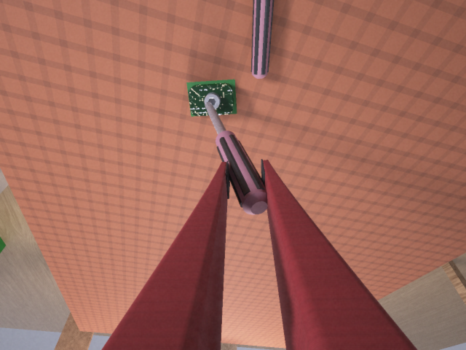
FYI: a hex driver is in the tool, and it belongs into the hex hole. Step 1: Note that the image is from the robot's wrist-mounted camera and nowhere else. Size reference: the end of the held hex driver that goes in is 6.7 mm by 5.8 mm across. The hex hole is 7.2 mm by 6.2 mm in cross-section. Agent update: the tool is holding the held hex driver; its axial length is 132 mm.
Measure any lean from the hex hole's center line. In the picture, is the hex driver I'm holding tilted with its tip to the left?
Yes
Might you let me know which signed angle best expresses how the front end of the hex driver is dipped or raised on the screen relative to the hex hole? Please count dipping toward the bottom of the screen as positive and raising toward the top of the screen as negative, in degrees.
-9°
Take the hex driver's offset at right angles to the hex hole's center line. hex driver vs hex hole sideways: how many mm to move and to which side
2 mm, right
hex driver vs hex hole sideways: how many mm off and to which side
2 mm, left
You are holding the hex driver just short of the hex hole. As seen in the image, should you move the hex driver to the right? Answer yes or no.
Yes
